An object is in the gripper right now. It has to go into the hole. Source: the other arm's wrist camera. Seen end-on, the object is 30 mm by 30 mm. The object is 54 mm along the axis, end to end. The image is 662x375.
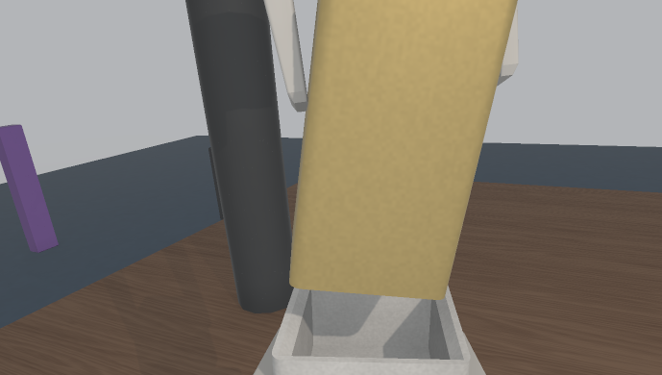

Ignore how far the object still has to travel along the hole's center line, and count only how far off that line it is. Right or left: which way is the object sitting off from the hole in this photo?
left

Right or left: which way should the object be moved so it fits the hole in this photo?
right

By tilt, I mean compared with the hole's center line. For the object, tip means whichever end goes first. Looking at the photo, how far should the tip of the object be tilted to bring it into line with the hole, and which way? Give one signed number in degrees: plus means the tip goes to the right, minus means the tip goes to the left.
8°

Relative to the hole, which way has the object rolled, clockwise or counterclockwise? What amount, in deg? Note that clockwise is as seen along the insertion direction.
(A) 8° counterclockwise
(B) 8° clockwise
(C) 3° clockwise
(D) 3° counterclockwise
A

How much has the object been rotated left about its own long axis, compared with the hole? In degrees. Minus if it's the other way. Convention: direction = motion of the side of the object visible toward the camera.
-8

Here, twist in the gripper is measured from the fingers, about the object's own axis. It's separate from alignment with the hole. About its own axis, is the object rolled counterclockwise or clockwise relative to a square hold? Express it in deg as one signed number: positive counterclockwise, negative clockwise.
0

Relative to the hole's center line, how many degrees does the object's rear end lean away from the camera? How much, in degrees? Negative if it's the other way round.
0

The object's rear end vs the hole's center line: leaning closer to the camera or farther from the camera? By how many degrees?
0°

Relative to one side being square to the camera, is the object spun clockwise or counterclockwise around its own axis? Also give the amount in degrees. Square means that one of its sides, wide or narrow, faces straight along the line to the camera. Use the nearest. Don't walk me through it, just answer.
10° counterclockwise

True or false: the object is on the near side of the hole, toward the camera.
False
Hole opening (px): (371, 309)
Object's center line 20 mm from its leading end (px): (376, 169)
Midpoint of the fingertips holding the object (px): (401, 94)
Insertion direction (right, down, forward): [0.00, 0.94, 0.35]
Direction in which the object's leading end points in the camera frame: [-0.15, 0.92, 0.35]
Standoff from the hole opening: 11.9 mm
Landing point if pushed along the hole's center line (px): (361, 308)
